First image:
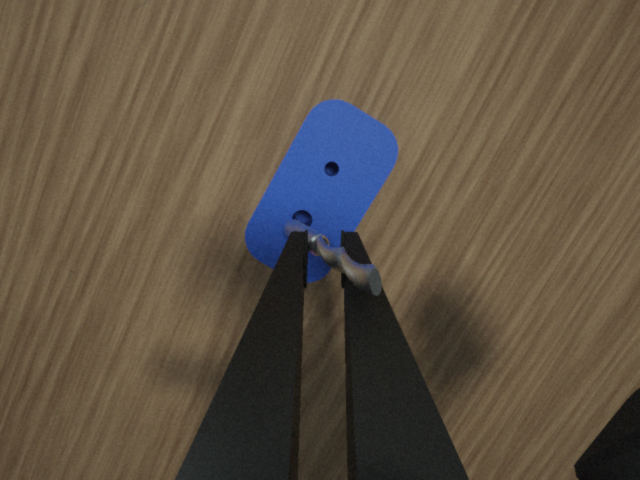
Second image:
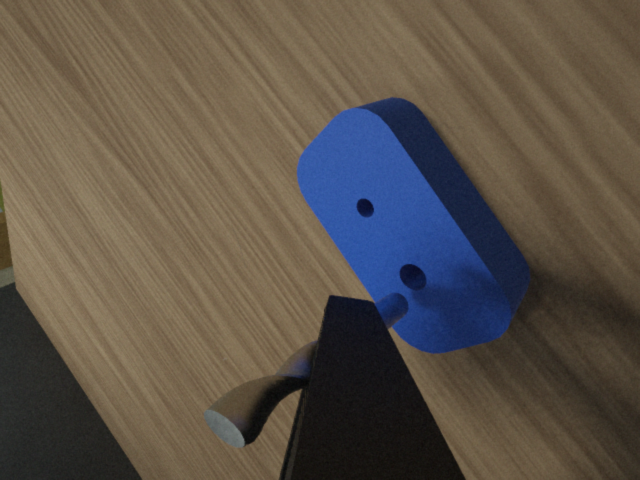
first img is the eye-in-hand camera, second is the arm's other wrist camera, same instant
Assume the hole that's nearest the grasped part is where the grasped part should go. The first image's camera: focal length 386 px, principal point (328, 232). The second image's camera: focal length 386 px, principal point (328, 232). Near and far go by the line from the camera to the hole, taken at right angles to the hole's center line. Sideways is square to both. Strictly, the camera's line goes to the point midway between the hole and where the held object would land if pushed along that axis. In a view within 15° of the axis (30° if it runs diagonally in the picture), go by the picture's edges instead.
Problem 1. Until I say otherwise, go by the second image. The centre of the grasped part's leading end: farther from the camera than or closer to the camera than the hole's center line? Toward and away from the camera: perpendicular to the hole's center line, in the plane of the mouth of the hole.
Farther
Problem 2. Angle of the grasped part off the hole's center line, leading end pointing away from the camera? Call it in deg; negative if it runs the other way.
21
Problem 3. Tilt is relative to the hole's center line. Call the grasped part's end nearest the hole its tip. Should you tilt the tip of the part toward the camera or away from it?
toward
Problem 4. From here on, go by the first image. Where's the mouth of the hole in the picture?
(302, 220)
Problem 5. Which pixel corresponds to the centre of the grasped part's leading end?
(292, 227)
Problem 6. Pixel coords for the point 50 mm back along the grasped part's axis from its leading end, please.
(351, 266)
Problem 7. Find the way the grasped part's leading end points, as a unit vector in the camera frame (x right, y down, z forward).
[-0.38, -0.20, 0.90]
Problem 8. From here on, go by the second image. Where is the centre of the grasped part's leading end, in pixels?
(396, 304)
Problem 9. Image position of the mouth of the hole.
(412, 277)
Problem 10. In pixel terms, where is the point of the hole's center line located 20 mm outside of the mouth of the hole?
(374, 316)
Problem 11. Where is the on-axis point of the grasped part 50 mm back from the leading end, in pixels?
(283, 385)
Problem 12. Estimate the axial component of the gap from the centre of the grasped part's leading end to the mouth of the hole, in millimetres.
9.2 mm
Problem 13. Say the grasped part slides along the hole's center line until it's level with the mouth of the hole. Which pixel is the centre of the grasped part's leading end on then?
(412, 287)
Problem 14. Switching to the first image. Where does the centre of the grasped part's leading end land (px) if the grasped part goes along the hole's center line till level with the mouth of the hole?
(294, 223)
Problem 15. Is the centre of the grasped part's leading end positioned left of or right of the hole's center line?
Left
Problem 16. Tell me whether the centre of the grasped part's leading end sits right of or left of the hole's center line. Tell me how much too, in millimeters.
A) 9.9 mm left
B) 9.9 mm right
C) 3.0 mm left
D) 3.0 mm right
C
